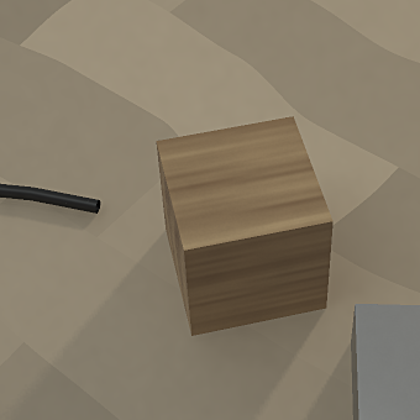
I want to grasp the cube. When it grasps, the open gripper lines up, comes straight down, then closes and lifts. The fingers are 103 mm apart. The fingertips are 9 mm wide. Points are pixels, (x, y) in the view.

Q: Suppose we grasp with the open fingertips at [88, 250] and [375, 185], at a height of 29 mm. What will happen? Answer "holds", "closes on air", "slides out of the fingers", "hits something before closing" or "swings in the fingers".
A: holds
